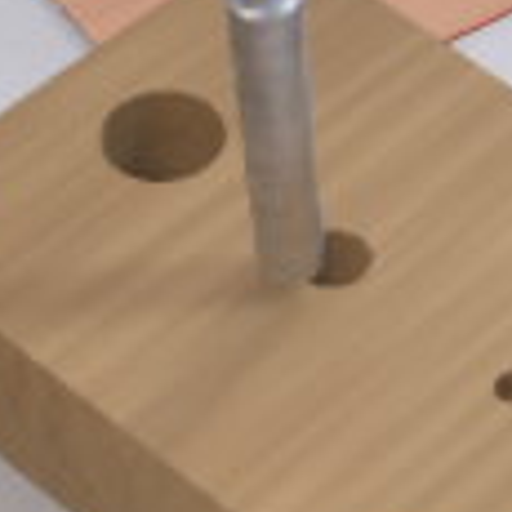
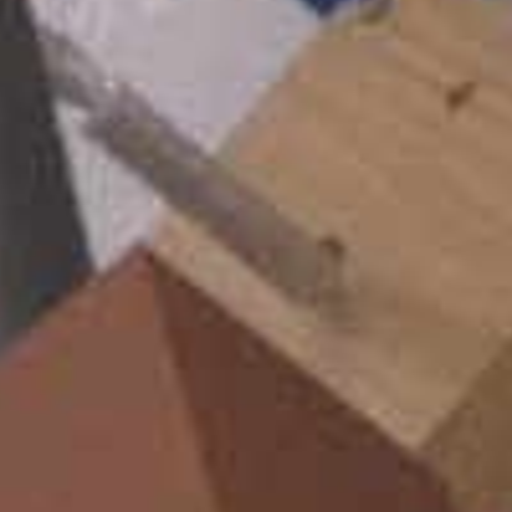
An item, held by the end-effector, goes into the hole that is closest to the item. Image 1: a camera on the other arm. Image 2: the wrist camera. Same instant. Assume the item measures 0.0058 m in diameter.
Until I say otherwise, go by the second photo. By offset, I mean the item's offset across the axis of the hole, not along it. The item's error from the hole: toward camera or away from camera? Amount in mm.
Toward camera, 4 mm.
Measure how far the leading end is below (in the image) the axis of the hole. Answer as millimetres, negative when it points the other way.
1
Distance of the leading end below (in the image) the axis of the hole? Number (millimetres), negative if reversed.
1
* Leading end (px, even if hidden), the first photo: [290, 264]
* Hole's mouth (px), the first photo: [332, 257]
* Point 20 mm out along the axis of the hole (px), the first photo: [319, 85]
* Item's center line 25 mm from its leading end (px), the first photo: [267, 41]
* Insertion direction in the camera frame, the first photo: [-0.06, 0.51, 0.86]
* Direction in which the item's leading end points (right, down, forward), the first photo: [-0.06, 0.51, 0.86]
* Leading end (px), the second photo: [318, 284]
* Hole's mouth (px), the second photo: [316, 266]
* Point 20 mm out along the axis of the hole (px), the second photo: [173, 150]
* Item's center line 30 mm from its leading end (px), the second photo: [94, 102]
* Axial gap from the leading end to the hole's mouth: 1 mm
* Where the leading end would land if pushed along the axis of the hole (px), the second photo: [328, 292]
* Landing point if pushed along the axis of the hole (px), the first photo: [291, 275]
